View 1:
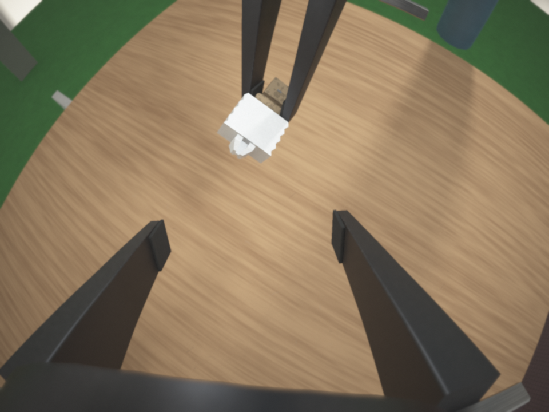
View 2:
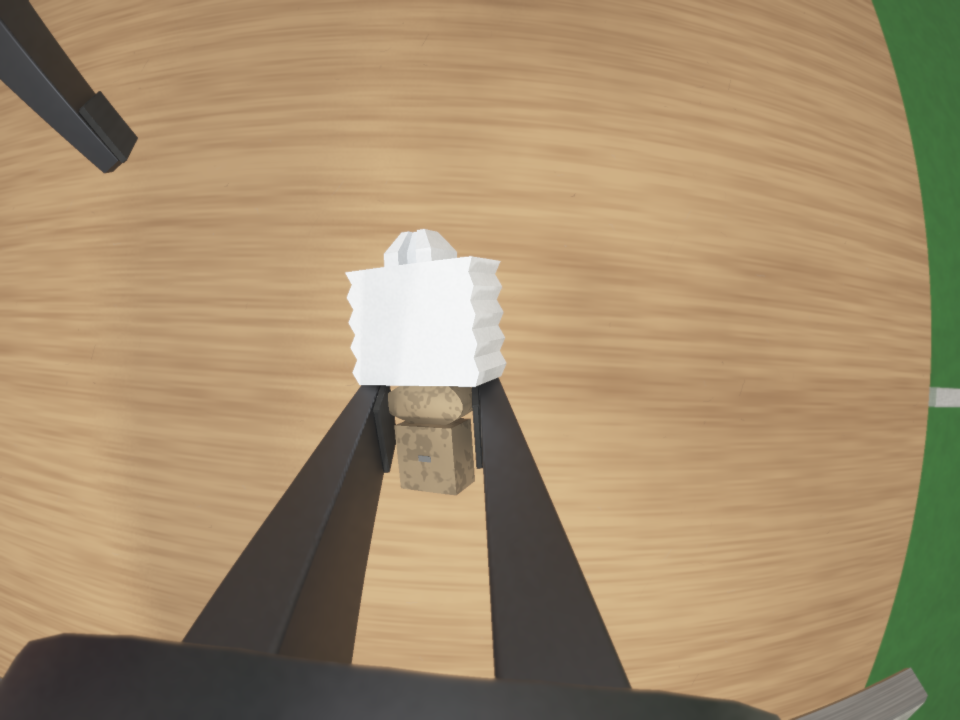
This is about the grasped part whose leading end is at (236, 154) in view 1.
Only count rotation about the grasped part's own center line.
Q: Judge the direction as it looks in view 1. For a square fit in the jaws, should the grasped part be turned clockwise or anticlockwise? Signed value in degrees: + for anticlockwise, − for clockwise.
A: 25
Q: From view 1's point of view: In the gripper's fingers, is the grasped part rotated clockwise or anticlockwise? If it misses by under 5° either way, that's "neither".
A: Clockwise
